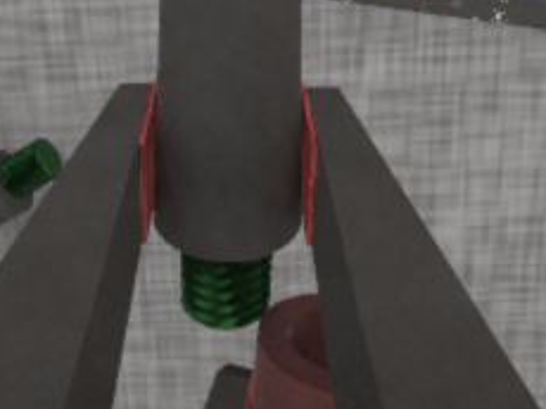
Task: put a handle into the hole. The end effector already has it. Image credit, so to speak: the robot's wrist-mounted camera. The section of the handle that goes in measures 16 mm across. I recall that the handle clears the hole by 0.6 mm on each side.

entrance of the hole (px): (339, 339)
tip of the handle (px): (225, 299)
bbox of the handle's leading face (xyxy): [184, 272, 267, 329]
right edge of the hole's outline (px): (390, 348)
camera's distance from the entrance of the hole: 13.8 cm
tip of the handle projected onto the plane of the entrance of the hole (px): (224, 315)
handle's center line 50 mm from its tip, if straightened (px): (252, 18)

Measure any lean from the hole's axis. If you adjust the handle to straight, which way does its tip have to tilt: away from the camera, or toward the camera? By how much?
Toward the camera, 9.0 degrees

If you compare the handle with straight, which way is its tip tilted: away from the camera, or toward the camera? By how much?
Away from the camera, 9.0 degrees

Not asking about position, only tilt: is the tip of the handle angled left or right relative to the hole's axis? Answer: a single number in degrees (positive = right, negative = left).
2.8

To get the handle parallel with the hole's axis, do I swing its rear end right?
yes

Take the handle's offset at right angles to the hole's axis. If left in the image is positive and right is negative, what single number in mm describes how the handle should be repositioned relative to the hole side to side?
-20 mm

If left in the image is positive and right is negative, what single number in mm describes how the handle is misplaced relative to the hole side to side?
+20 mm
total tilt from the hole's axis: 9.4 degrees
